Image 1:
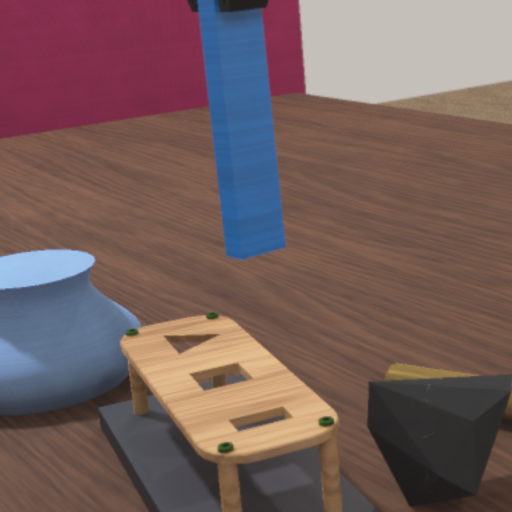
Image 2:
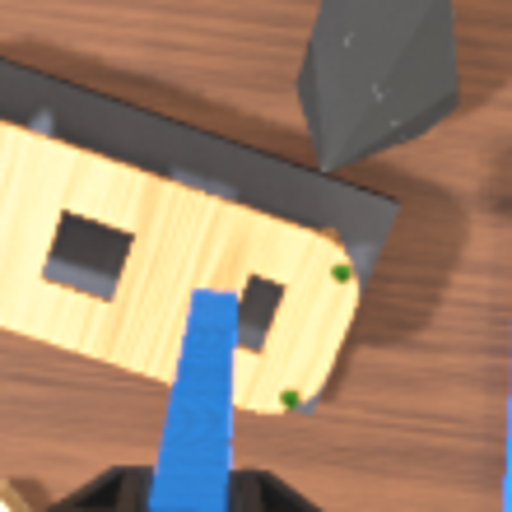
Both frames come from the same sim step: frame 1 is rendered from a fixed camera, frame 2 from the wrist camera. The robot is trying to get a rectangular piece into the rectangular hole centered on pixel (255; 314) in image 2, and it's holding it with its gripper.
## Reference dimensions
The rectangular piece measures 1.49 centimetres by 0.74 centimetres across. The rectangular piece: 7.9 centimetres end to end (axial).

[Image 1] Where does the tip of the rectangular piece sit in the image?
[256, 252]
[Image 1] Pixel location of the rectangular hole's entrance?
[261, 418]
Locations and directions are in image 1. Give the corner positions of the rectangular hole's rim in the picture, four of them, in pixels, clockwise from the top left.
[228, 420], [282, 406], [294, 417], [238, 431]
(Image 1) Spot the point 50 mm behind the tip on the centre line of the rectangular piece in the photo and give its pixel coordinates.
[236, 69]
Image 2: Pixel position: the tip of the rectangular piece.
[213, 334]
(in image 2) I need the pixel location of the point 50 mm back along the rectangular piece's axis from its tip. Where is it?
[198, 458]
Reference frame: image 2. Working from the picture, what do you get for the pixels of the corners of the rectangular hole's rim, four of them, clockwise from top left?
[249, 271], [290, 285], [261, 357], [222, 343]
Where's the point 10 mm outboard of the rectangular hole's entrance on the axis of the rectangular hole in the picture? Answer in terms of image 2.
[258, 330]
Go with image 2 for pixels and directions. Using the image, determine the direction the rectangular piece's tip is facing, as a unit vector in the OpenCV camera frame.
[0.06, -0.29, 0.95]
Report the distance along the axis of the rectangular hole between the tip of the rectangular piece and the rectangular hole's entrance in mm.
43 mm
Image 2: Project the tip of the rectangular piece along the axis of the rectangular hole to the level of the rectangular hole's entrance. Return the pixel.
[211, 264]
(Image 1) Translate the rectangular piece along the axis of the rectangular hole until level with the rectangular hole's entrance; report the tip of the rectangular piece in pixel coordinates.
[269, 398]
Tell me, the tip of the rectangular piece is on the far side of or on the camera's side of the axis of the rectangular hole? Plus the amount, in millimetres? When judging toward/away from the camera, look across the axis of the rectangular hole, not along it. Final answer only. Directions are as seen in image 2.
Camera's side, 11 mm
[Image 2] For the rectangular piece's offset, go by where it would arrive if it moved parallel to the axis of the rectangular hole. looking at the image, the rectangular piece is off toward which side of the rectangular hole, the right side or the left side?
the left side
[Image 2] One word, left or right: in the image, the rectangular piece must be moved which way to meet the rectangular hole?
right
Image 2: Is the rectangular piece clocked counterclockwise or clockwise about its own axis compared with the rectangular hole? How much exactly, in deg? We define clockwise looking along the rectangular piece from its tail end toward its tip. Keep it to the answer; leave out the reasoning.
Counterclockwise, 18°
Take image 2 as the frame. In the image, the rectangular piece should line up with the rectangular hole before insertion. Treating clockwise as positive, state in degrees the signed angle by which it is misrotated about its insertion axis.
-18°
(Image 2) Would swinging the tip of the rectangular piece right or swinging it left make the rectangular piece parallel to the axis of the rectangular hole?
Left
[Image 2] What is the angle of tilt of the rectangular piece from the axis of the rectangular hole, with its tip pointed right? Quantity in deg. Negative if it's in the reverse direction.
+2
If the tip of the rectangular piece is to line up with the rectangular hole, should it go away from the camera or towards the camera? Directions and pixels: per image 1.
Towards
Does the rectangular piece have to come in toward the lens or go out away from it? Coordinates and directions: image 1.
in
